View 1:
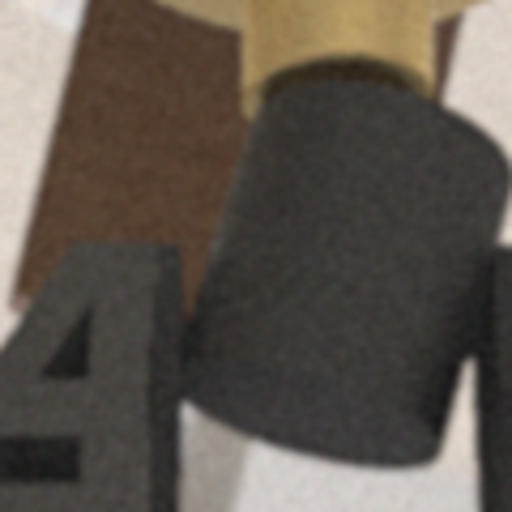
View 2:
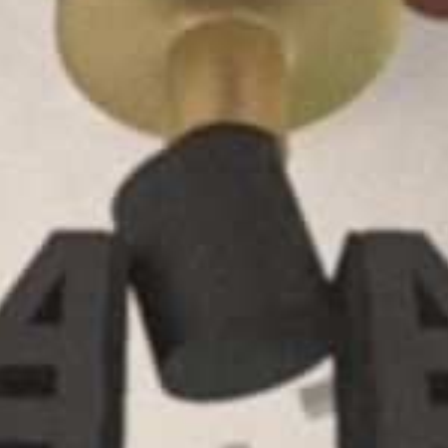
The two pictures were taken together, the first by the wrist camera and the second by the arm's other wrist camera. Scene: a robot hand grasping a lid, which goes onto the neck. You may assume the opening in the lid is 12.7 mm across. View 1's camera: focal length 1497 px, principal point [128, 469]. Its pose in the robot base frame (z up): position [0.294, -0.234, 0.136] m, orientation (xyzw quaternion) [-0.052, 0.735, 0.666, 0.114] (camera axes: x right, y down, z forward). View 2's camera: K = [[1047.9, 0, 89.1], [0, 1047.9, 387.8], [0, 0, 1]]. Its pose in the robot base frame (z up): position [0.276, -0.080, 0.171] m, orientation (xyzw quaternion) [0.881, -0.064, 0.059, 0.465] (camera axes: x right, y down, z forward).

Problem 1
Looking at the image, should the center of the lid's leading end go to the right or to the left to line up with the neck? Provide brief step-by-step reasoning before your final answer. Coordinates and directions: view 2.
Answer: Leading end at [196, 191], neck at [226, 160]
Gap along the axis ≈ 3.2 mm
Pushed straight on, it lands at [196, 161]
Its miss has a component of 30.0 px to the left
Scale that way ≈ 11.21 px/mm
Offset = 30.0 / 11.21 = 2.7 mm
=> Right
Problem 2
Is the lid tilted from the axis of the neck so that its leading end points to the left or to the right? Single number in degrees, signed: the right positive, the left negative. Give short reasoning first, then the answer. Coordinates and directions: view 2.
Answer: Leading end at [196, 191]
10 mm back along its center line: [227, 284]
If it were straight, that would be at [195, 288]
The difference has a component of 31.8 px to the right
At about 11.89 px/mm, that's 31.8 / 11.89 = 2.7 mm
Its rear end leans asin(2.7 / 10) = 16° that way, so its leading end points to the left
=> -16
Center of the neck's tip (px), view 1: [337, 104]
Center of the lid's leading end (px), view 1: [383, 152]
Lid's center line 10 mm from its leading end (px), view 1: [338, 304]
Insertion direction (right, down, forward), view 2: [0.04, -0.91, 0.42]
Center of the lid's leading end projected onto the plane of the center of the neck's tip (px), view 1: [382, 103]
